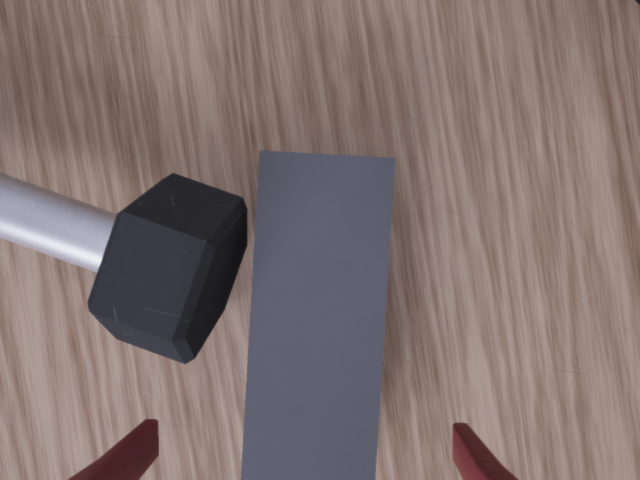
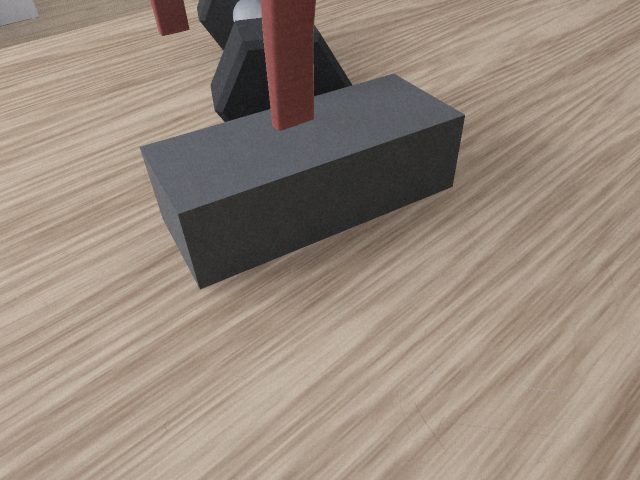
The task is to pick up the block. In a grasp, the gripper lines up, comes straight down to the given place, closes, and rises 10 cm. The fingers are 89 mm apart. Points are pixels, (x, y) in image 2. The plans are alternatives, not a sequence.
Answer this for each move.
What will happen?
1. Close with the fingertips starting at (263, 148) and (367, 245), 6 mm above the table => A finger hits the dumbbell on the way in.
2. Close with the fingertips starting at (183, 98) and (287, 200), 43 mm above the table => The fingers miss it, and close on air.
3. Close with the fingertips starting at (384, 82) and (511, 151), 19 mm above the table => The fingers miss it, and close on air.
